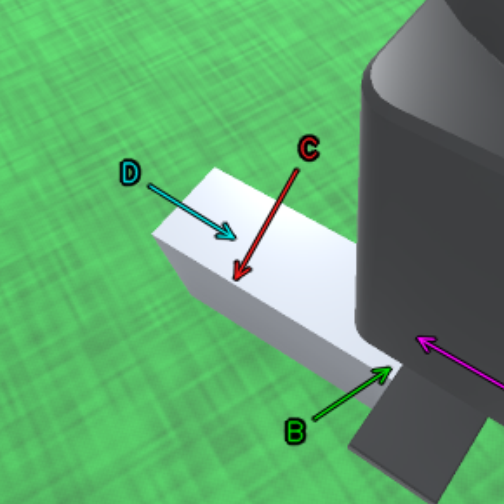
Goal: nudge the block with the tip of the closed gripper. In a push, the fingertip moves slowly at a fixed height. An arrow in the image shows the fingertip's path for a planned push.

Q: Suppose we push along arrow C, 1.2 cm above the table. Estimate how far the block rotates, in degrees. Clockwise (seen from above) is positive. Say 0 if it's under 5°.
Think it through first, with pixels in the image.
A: The push goes from (296, 170) to (236, 277).
In the image, it goes mostly down.
The center of mass is at (301, 294). Projected to the push's height, it's at (303, 308).
The push's line passes left of the center of mass.
Pushing down, left of the center of mass, turns it counterclockwise.
Answer: -31
